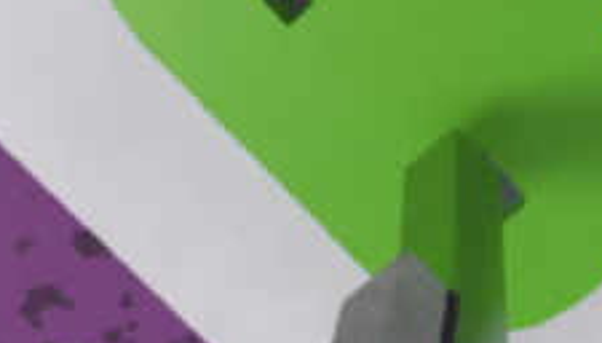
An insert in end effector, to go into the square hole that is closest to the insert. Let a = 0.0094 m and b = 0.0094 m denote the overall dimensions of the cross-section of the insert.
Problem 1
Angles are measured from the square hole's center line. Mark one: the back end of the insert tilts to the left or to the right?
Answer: right

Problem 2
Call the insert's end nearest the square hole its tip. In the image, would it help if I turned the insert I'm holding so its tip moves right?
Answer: Yes

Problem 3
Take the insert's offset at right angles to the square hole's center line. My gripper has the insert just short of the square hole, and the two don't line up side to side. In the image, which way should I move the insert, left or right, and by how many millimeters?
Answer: Right, 3.7 mm

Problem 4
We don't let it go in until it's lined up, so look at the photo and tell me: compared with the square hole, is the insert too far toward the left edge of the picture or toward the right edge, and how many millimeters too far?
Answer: Toward the left edge, 3.7 mm

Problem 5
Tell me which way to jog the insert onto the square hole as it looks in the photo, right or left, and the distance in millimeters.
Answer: Right, 3.7 millimeters

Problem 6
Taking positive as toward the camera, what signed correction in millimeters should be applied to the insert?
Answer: -6.4 mm

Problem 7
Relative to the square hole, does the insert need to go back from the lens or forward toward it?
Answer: Back from the lens, 6.4 mm.

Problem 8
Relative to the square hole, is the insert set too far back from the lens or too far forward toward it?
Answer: Too far forward toward the lens, 6.4 mm.

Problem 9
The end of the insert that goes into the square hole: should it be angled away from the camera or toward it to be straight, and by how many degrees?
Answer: Away from the camera, 2.9°

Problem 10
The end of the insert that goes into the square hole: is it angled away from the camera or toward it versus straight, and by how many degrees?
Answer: Toward the camera, 2.9°
